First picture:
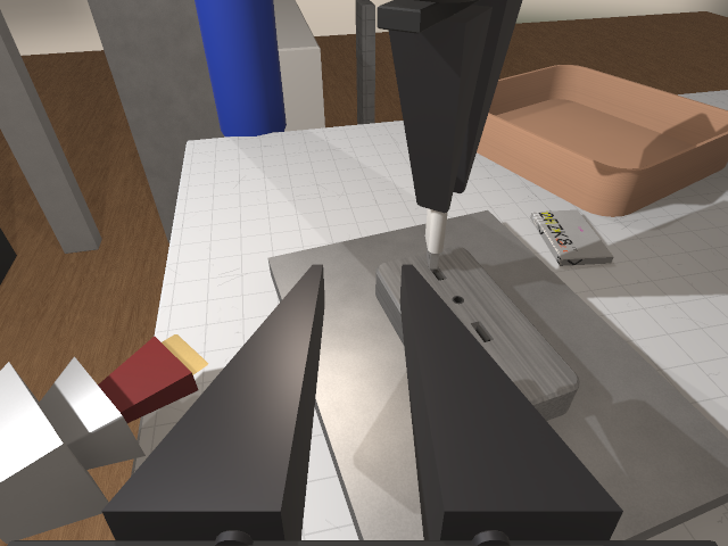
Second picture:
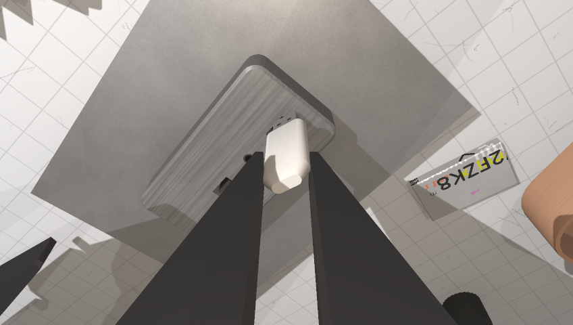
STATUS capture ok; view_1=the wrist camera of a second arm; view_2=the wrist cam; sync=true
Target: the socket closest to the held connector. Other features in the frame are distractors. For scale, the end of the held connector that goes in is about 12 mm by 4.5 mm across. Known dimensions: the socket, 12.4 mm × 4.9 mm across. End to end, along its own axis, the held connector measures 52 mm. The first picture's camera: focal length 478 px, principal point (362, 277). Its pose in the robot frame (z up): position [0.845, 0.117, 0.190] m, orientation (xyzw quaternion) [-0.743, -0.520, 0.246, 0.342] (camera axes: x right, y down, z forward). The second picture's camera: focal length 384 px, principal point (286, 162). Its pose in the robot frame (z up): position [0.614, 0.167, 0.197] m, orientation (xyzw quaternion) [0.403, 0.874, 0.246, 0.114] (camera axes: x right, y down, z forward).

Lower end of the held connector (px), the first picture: (431, 262)
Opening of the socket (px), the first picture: (437, 272)
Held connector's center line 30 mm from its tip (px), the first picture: (437, 213)
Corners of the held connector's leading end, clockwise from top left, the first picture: (426, 255), (434, 255), (437, 269), (428, 269)
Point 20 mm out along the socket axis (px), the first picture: (441, 240)
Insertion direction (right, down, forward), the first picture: [0.01, 0.76, 0.65]
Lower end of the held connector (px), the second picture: (286, 120)
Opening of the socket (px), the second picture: (277, 128)
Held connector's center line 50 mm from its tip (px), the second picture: (286, 181)
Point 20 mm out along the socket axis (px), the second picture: (276, 149)
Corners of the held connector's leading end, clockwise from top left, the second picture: (272, 122), (295, 110), (300, 118), (278, 129)
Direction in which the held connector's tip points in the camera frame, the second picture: [0.00, -0.52, 0.85]
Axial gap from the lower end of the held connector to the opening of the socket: 0.0019 m
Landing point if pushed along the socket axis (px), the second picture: (286, 118)
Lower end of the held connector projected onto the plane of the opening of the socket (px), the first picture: (431, 264)
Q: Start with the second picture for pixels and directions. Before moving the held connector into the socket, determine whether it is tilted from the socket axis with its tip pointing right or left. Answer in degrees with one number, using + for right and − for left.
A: 0
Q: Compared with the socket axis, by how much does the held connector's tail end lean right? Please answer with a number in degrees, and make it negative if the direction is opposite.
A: 0
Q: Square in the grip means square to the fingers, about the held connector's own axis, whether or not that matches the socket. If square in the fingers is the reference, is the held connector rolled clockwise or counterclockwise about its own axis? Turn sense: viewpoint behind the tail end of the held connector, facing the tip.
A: Counterclockwise
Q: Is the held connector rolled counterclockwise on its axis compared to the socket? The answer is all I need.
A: No
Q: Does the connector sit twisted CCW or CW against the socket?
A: It sits twisted 19° CW.
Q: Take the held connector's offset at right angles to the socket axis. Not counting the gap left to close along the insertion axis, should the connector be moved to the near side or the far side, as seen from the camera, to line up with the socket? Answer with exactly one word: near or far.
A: far
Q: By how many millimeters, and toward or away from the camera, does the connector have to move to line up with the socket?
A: 5.2 mm away from the camera.
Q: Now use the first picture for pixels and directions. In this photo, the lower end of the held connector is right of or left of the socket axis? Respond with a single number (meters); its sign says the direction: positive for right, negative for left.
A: -0.0034
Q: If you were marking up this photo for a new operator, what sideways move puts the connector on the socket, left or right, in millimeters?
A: Right, 3.4 mm
